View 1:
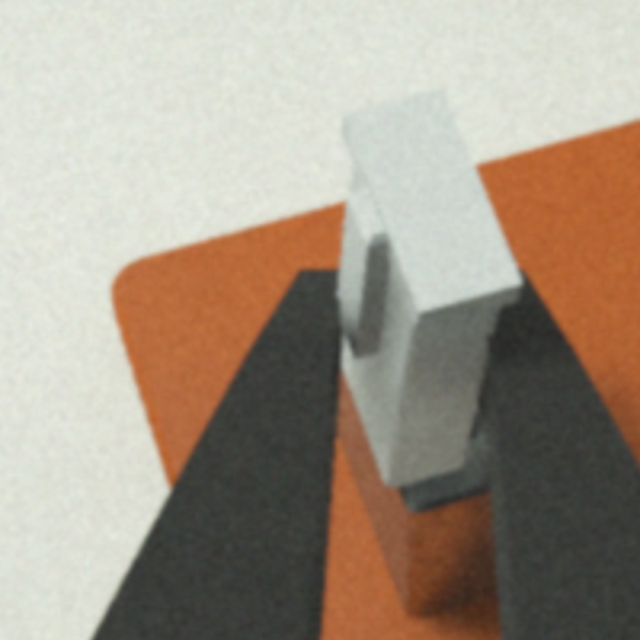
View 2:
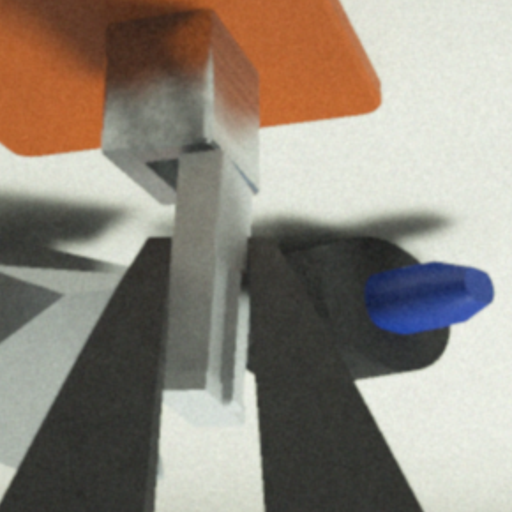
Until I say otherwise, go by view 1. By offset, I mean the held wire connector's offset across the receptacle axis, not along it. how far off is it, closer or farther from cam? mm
closer, 4 mm

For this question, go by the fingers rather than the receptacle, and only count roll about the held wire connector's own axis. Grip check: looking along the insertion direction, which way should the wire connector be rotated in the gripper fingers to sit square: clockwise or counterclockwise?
Clockwise

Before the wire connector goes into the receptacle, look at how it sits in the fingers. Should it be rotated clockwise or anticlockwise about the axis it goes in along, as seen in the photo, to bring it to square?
It should be rotated clockwise.

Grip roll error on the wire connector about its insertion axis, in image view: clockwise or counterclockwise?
counterclockwise

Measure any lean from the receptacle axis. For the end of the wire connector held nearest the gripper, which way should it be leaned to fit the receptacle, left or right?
left

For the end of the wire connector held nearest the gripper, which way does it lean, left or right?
right

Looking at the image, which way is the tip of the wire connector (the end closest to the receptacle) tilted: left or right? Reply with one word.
left

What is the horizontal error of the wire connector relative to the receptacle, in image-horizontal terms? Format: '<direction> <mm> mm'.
left 4 mm

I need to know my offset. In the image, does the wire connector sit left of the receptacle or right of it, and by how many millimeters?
Left of it, 4 mm

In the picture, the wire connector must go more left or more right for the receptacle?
More right

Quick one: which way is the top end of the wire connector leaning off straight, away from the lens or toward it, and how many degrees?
Toward the lens, 7°

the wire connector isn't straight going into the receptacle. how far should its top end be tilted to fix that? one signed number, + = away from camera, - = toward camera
+7°

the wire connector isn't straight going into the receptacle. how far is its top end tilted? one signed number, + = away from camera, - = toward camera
-7°
